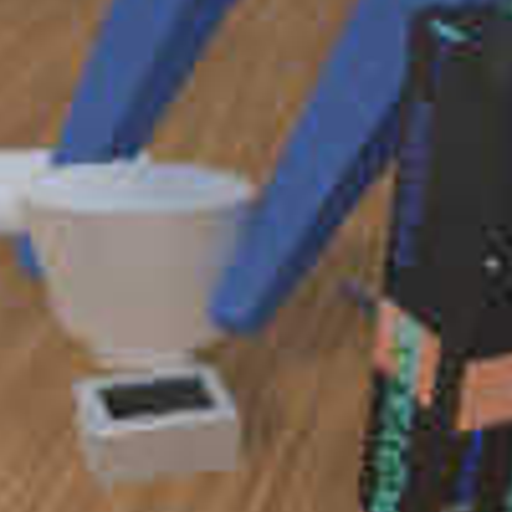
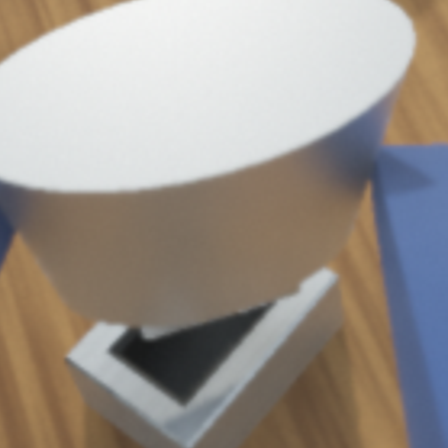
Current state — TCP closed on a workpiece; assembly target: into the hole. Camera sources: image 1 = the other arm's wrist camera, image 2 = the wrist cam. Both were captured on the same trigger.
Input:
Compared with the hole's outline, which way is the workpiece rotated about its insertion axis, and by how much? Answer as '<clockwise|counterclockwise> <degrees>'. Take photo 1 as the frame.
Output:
clockwise 32

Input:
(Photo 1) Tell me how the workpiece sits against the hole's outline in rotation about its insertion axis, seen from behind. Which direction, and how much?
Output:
Clockwise, 32 degrees

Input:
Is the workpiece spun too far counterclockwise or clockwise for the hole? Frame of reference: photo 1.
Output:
Clockwise

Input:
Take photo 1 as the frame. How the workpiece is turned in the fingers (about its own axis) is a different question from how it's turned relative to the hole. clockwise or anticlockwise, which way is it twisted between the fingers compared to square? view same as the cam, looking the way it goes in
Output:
anticlockwise

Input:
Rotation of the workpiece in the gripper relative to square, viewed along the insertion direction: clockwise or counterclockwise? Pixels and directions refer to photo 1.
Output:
Counterclockwise

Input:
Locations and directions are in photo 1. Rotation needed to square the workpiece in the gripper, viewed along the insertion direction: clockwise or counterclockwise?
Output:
Clockwise

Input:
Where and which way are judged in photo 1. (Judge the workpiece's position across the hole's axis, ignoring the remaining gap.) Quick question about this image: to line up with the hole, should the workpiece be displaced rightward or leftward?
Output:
It should be displaced rightward.

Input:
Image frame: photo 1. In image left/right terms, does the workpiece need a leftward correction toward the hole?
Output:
No

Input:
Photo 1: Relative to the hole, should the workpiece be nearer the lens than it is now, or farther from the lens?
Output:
Nearer

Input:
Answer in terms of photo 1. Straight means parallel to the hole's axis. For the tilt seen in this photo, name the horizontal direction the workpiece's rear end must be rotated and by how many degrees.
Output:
Right, 5°

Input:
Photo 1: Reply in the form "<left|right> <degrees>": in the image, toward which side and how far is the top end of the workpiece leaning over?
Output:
left 5
